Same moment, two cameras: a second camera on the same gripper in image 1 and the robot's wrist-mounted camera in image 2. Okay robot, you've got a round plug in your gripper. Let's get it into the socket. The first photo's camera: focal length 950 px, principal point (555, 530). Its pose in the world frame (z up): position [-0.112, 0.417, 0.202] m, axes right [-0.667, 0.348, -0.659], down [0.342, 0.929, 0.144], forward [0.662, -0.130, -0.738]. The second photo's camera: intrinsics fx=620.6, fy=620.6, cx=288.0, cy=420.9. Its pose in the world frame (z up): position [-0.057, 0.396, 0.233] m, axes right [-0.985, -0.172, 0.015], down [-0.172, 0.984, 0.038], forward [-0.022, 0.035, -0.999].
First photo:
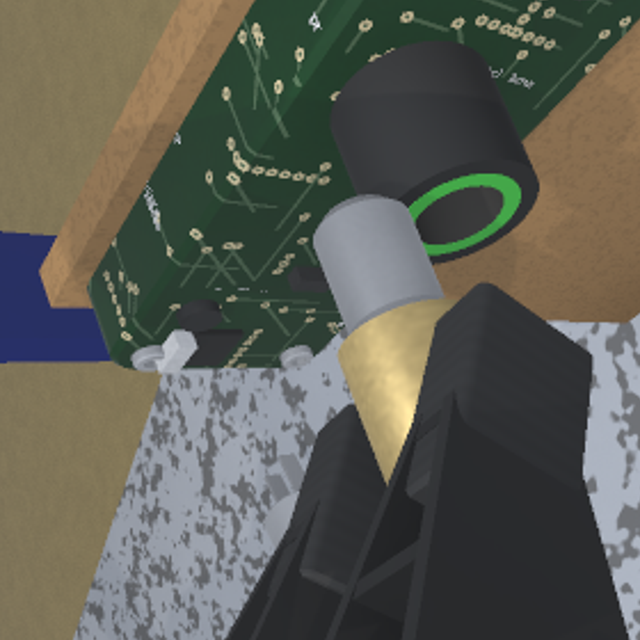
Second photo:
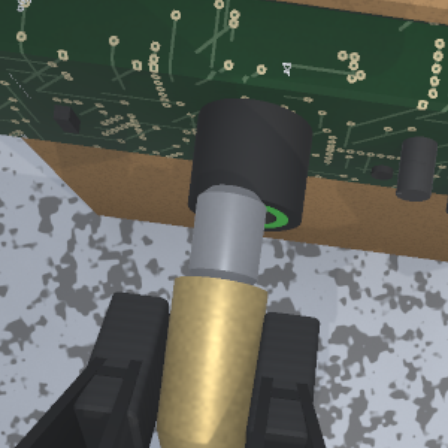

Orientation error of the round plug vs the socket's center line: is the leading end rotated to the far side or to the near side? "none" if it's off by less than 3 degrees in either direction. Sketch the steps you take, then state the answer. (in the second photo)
If it were straight, the round plug would be seen about 73° from end-on
It's seen about 73° from end-on
Its rear end leans 73 - 73 = 0°
Final answer: none
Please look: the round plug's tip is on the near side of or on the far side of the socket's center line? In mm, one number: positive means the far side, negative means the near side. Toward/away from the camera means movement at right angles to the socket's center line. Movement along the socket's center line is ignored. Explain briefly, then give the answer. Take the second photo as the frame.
The second photo: leading end at (233, 193), socket at (244, 214)
The first photo: leading end at (356, 216), socket at (459, 216)
Let g be the gap along the axis, d the offset away from the second photo's camera, and s the offset to the right in the second photo
s ≈ -2.2 mm
In the second photo it looks -2.7 mm out along the axis: 0.96 g + 0.27 d = -2.7
In the first photo it looks -9.7 mm across the axis (right is positive): 0.56 d + 0.83 s = -9.7
Solving: g = 1.1 mm, d = -14.1 mm
Final answer: -14.1
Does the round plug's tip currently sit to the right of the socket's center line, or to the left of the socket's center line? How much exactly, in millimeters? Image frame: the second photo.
2.2 mm left
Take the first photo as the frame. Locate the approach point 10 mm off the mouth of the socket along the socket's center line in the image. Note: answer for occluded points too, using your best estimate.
(491, 293)
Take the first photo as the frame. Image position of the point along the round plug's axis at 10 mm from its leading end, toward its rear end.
(391, 301)
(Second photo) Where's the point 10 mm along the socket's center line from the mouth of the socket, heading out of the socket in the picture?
(237, 272)
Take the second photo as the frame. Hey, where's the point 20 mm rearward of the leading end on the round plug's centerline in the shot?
(216, 326)
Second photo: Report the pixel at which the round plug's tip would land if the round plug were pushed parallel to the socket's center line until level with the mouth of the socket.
(234, 185)
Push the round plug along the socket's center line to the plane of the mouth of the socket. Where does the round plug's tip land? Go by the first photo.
(353, 206)
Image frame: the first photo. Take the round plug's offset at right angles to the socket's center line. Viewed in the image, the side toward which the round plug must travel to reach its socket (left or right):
Right
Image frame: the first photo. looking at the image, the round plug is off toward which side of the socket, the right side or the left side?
the left side
